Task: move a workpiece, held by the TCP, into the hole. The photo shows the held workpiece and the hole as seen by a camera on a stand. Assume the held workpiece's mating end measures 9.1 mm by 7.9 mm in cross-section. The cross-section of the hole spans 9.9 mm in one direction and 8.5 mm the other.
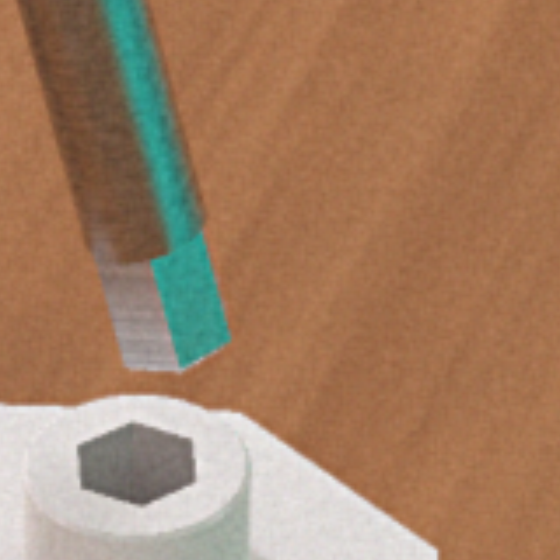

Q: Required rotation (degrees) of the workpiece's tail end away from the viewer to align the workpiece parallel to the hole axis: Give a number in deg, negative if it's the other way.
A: -6
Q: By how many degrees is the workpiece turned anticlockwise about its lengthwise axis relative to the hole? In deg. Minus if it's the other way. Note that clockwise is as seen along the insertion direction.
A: 1
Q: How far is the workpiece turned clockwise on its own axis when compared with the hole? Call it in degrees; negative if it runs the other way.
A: -1
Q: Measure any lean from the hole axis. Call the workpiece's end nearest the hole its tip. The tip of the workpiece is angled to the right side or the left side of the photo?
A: It is angled to the right side.
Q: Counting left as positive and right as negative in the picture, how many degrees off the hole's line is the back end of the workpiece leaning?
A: 14°
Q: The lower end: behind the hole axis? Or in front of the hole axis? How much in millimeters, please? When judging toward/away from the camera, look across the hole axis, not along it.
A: 1.6 mm behind
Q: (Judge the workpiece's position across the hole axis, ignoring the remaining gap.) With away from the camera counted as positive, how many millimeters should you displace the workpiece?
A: -1.6 mm
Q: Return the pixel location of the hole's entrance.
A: (137, 463)
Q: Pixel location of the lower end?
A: (177, 343)
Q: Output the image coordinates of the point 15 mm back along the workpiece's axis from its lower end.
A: (129, 169)
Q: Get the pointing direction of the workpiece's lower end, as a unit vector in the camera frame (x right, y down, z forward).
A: [0.20, 0.89, 0.41]
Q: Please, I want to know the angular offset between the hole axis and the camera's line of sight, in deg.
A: 51
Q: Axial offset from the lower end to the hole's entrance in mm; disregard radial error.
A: 9.8 mm
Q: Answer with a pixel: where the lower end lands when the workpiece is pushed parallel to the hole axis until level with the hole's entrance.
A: (177, 449)
